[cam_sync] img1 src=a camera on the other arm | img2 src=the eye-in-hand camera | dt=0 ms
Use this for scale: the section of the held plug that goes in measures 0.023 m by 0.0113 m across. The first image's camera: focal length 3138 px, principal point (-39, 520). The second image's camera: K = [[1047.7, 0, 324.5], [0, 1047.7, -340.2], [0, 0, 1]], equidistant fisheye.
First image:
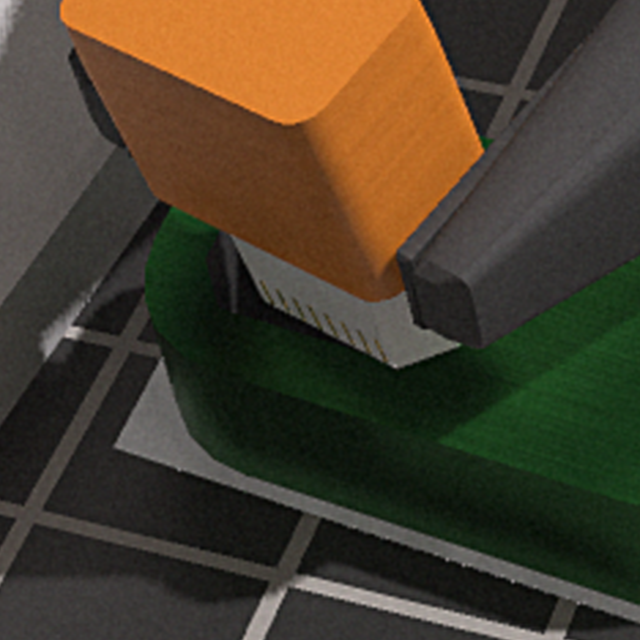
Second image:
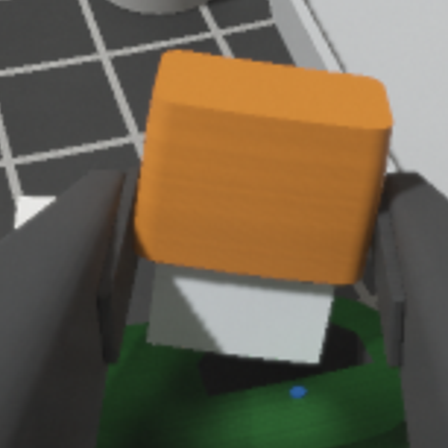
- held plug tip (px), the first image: (369, 290)
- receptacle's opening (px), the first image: (324, 282)
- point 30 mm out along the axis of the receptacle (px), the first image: (283, 86)
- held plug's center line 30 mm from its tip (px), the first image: (268, 78)
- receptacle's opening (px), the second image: (280, 354)
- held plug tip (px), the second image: (233, 331)
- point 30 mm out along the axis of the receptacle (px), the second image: (270, 188)
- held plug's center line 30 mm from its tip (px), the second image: (263, 154)
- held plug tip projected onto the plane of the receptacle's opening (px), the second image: (235, 353)
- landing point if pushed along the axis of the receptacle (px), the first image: (374, 318)
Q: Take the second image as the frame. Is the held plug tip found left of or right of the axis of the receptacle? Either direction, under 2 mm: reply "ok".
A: left
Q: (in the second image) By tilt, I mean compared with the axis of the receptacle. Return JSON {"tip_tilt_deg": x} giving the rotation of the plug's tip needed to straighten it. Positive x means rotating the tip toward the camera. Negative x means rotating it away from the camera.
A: {"tip_tilt_deg": -3}
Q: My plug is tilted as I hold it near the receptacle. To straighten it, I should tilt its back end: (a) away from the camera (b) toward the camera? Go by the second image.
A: b
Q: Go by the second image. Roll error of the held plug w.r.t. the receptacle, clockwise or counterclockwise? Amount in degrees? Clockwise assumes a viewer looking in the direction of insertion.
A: clockwise, 15°
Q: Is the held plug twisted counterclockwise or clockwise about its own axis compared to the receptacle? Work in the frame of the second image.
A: clockwise
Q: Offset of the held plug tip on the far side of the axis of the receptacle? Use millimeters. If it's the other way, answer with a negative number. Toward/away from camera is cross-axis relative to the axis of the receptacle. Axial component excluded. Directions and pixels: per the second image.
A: 1
